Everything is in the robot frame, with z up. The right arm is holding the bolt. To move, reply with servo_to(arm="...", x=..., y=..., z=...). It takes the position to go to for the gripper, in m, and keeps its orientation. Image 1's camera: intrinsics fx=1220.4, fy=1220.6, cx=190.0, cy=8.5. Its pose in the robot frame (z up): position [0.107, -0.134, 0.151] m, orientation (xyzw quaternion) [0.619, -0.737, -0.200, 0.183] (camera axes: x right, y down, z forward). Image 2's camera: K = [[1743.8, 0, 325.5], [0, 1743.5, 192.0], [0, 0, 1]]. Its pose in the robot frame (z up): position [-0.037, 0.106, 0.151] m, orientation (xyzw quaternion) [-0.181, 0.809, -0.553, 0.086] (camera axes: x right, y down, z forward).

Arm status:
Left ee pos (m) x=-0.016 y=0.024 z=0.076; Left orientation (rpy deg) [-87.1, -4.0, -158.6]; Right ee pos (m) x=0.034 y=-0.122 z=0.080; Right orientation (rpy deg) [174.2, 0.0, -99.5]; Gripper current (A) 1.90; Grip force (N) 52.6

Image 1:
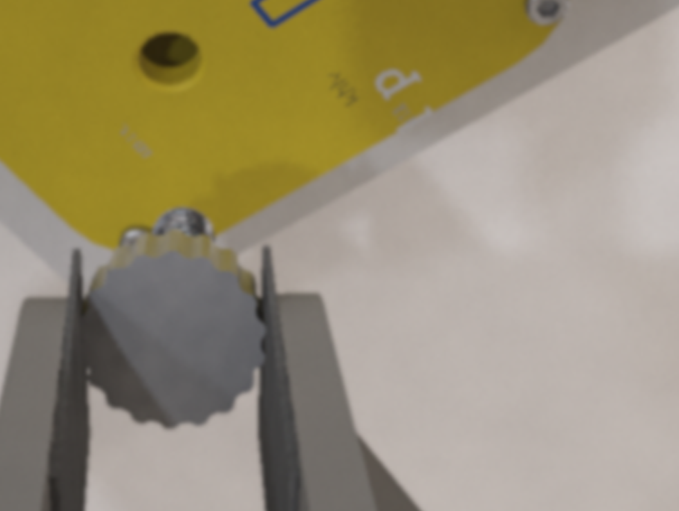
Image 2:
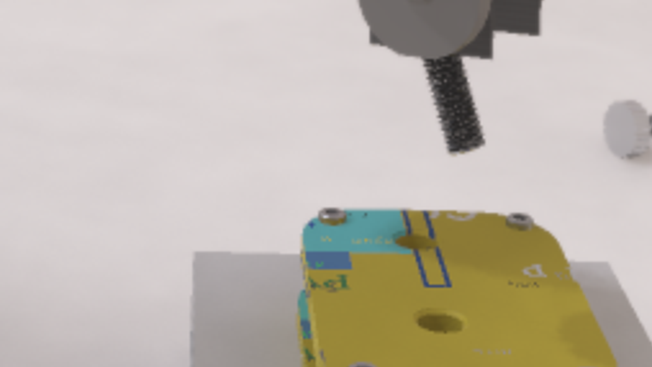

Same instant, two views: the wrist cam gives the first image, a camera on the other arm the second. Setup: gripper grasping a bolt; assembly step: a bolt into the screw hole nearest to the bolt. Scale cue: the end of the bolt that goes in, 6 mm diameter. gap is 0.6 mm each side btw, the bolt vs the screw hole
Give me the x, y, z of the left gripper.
x=-0.016 y=0.024 z=0.076
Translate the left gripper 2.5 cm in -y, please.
servo_to(arm="left", x=-0.016, y=-0.001, z=0.076)
